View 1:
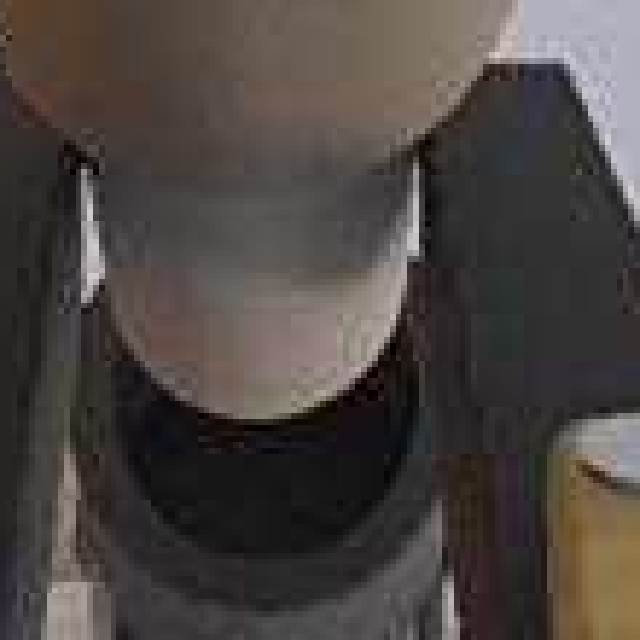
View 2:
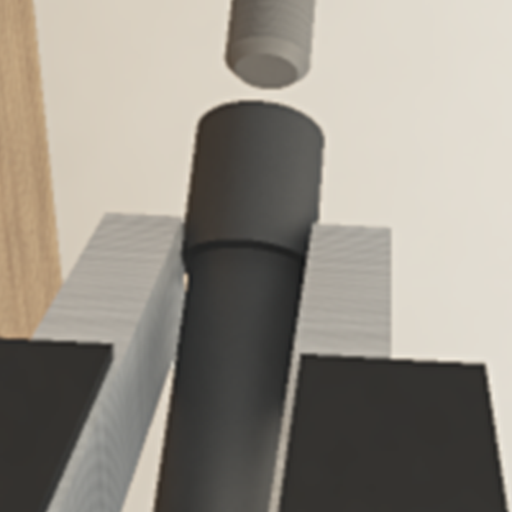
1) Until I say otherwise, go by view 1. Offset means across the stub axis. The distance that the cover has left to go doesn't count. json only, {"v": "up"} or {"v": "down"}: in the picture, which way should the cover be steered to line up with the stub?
{"v": "up"}
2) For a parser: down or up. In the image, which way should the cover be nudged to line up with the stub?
up
